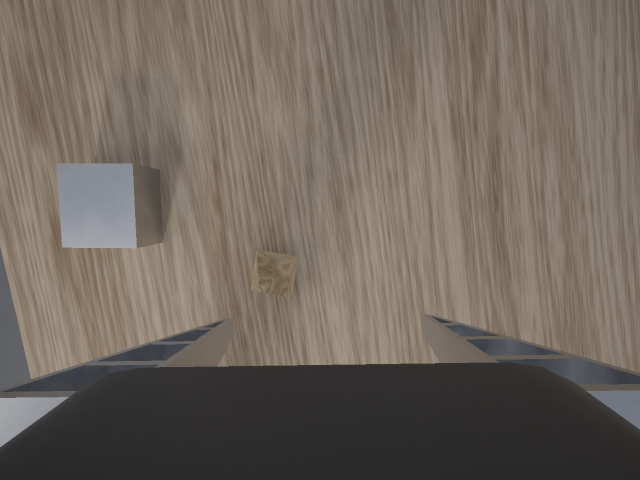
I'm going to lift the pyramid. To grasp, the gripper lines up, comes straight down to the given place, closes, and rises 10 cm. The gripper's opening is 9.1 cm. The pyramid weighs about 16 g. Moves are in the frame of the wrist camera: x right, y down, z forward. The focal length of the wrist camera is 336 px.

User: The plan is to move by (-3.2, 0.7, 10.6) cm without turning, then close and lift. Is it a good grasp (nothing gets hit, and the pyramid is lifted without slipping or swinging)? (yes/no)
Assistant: no

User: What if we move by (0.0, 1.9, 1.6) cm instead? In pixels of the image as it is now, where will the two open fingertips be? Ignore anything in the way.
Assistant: (241, 354) and (413, 351)

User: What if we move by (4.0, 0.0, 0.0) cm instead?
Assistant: (316, 327) and (507, 323)

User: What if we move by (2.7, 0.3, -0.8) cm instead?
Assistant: (288, 338) and (488, 334)

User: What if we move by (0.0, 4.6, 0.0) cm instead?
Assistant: (233, 421) and (422, 419)

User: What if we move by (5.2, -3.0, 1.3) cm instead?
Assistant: (338, 262) and (515, 258)

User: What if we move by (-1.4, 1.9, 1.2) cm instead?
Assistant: (213, 358) and (388, 355)

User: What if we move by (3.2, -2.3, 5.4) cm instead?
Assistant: (304, 269) and (447, 266)

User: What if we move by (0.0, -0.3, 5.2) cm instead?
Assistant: (254, 300) and (397, 298)
